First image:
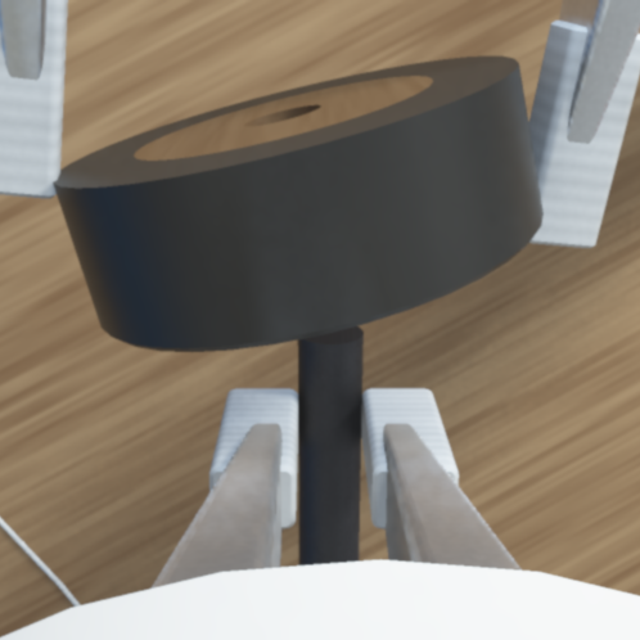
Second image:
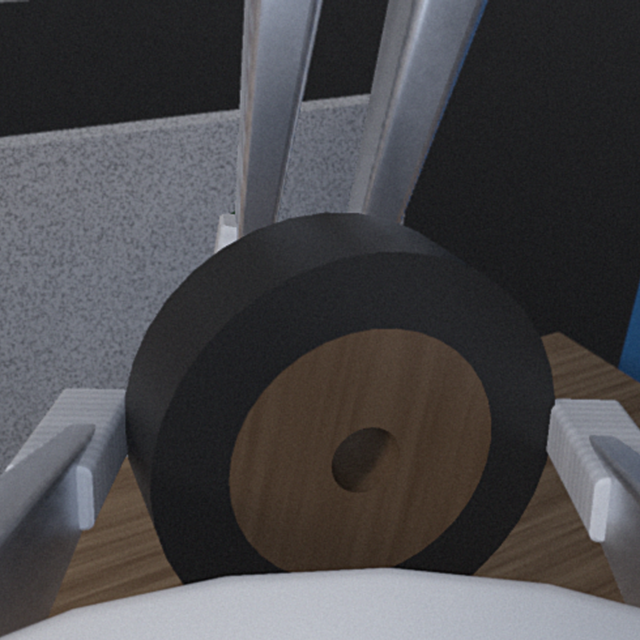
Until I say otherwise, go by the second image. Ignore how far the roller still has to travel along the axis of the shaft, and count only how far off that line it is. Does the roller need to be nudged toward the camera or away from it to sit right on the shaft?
Away from it

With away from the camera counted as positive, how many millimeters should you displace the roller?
6 mm

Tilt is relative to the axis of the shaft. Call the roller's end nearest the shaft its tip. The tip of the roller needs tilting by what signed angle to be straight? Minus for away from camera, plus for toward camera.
-7°

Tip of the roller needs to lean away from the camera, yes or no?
Yes

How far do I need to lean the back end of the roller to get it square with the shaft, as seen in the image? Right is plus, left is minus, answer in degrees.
-12°

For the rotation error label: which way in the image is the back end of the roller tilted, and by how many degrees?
Right, 12°

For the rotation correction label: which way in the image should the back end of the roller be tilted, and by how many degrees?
Left, 12°

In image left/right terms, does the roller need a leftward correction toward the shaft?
Yes
